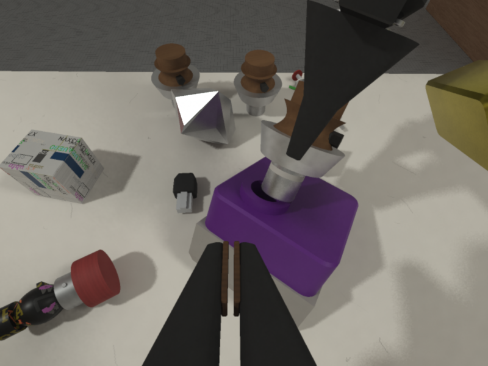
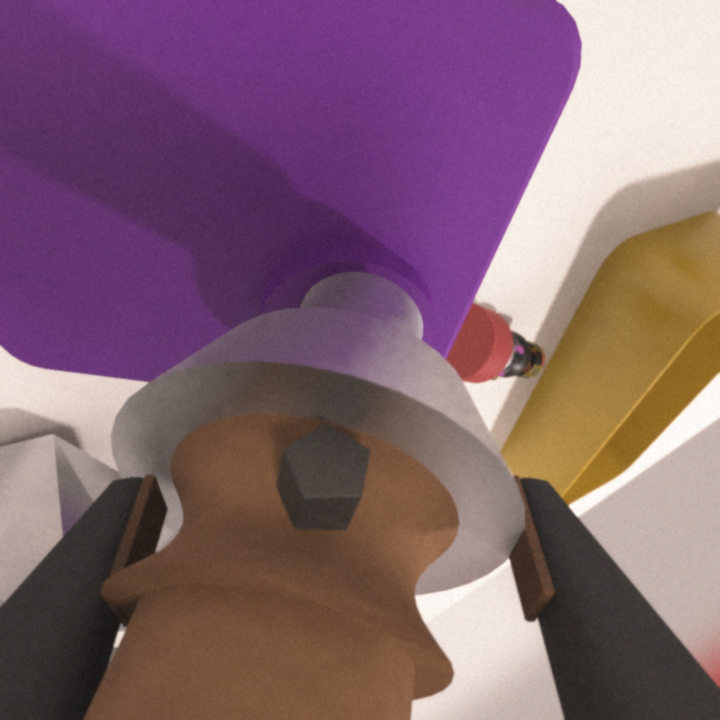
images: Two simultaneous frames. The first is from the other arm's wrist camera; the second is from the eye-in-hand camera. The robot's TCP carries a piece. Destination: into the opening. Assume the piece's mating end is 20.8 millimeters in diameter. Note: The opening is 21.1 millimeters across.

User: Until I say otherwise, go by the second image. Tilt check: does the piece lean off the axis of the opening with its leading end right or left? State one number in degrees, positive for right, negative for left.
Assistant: +11
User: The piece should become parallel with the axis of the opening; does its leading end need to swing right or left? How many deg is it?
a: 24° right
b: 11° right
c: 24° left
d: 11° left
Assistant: d
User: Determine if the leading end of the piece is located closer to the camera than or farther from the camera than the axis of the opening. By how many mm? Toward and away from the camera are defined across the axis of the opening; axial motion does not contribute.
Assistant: 6 mm closer
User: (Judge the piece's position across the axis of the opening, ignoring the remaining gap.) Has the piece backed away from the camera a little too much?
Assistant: No
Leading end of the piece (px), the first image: (277, 193)
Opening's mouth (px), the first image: (267, 190)
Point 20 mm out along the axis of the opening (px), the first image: (279, 162)
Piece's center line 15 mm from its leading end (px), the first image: (287, 170)
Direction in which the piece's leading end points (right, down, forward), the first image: [-0.34, 0.87, 0.35]
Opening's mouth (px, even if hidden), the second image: (347, 337)
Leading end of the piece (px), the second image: (361, 321)
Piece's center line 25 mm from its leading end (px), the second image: (330, 439)
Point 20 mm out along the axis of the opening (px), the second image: (348, 424)
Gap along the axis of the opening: 3 mm
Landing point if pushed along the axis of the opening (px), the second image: (361, 311)
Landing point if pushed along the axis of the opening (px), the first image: (275, 196)
